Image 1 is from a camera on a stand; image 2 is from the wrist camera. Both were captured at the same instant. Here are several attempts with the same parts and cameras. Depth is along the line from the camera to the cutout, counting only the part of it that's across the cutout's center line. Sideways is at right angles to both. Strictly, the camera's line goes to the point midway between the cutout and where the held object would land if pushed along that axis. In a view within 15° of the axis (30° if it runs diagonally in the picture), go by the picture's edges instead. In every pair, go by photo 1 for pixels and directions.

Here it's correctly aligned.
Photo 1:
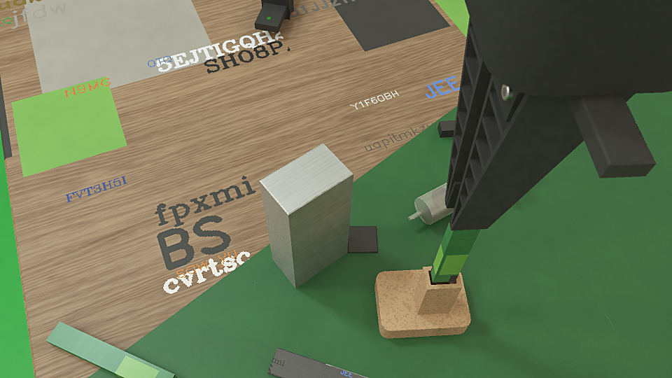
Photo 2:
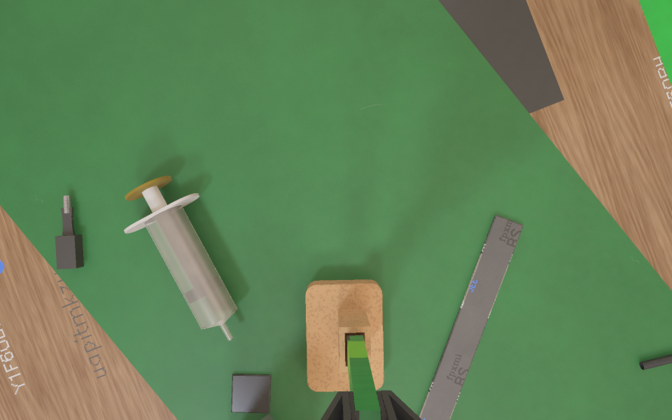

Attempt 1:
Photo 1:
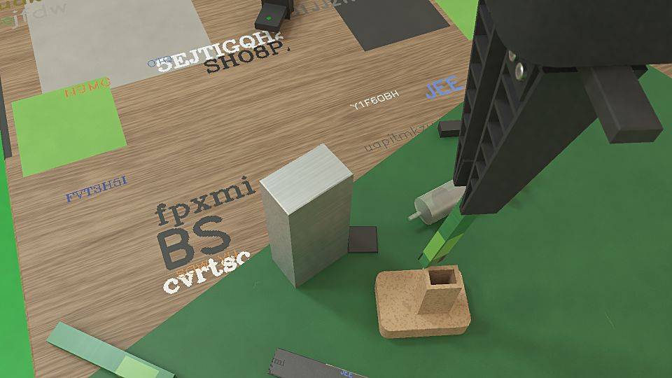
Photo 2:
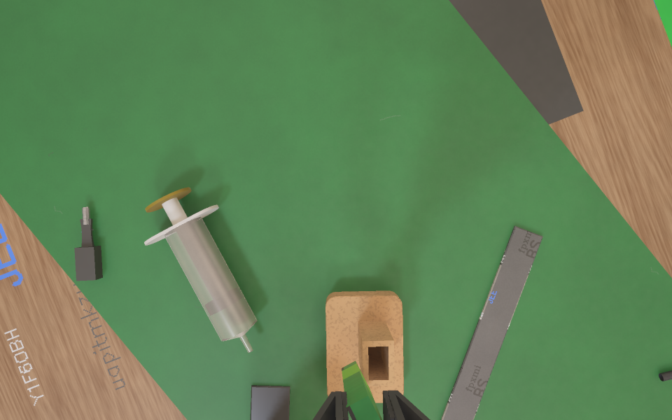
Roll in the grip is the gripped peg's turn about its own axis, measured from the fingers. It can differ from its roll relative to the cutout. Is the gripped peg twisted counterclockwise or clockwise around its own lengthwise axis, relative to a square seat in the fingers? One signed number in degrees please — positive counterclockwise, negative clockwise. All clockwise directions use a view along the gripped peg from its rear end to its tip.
26
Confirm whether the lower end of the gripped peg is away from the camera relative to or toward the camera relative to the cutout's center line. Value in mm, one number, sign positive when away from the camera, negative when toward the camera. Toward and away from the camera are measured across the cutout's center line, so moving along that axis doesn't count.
6.5
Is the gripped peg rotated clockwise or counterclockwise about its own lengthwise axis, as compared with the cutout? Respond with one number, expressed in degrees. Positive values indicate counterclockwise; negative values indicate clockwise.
26
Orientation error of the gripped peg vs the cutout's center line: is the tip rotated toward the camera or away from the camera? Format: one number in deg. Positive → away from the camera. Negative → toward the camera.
-5
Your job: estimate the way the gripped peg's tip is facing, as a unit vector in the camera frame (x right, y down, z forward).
[-0.20, 0.56, 0.81]
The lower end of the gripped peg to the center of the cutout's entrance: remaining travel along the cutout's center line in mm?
1.5 mm

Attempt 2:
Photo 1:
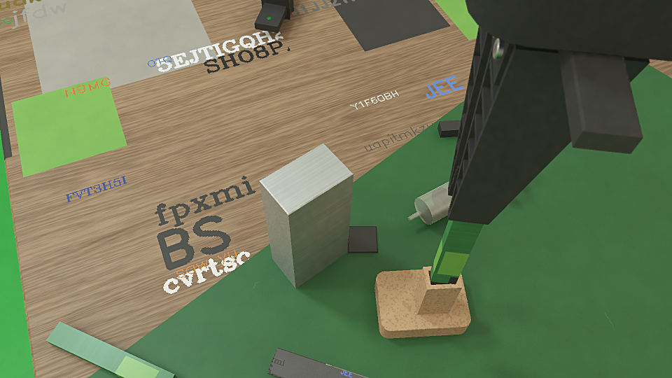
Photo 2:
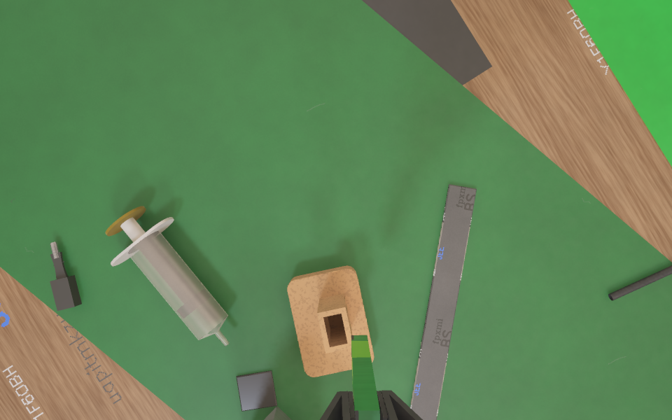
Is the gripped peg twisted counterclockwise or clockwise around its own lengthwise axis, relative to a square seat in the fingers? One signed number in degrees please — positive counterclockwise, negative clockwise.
0
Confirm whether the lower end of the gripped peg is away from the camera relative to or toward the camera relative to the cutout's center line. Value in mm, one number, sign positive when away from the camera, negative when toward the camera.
-11.2
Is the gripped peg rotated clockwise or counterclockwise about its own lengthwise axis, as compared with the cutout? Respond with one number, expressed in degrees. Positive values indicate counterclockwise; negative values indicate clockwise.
-11
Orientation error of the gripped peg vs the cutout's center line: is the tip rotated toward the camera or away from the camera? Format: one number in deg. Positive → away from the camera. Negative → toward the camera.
-1
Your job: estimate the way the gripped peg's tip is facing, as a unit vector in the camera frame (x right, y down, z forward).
[-0.02, 0.58, 0.82]
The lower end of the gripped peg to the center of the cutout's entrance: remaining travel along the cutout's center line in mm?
22.1 mm
